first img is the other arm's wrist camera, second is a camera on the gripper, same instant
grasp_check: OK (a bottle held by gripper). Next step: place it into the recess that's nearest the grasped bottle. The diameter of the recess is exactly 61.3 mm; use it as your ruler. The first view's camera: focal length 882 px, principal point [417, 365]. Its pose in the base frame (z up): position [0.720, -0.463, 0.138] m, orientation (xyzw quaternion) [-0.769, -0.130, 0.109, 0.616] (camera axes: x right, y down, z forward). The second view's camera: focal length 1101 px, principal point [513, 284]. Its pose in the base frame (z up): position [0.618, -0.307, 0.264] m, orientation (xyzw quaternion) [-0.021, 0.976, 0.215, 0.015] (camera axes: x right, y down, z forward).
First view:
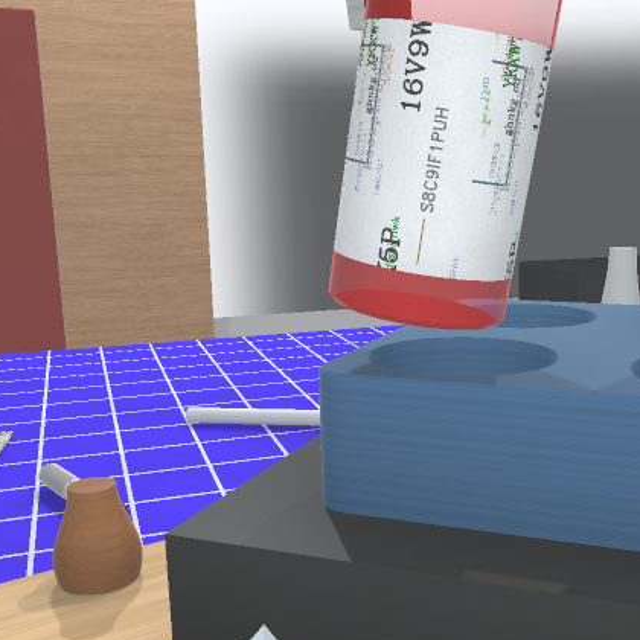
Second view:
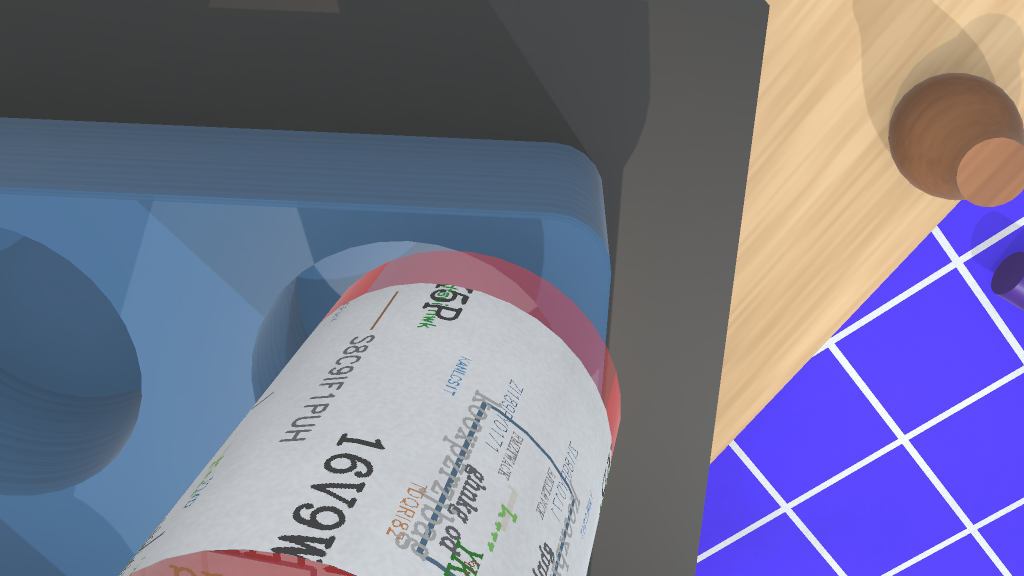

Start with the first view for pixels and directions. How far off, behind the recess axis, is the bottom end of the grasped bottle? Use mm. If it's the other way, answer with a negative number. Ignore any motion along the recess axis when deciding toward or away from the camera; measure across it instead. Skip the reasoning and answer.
-5.2
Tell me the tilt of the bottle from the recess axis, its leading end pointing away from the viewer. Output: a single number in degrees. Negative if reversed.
+2
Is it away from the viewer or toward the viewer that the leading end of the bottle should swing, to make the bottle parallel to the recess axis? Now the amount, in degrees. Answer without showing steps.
toward, 2 degrees
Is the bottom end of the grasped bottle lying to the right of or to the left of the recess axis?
left
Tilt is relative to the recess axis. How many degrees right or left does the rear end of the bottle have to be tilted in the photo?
9° left.
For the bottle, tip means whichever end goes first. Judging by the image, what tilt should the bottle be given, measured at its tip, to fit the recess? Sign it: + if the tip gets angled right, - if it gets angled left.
9°
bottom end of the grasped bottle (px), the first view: [415, 308]
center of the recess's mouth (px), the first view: [462, 354]
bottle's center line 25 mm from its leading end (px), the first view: [428, 228]
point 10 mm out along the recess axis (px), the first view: [462, 323]
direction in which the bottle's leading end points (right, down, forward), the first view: [-0.15, 0.96, 0.25]
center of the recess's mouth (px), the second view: [408, 387]
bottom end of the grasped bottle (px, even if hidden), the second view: [467, 388]
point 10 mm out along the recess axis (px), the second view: [402, 414]
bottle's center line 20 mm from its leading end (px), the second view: [437, 451]
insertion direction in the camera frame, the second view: [0.04, -0.42, 0.91]
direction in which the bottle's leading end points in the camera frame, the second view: [0.20, -0.42, 0.88]
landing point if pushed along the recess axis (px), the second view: [473, 346]
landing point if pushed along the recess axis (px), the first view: [416, 358]
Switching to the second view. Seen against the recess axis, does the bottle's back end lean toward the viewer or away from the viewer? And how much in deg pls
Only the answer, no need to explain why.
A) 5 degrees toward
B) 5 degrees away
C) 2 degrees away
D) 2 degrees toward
C
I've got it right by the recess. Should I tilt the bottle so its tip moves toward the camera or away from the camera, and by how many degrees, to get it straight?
Tip away from the camera, 2°
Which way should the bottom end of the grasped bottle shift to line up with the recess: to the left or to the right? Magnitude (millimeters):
left, 10.6 mm
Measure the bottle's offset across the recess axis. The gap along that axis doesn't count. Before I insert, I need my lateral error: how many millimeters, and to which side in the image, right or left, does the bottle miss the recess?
10.6 mm, right
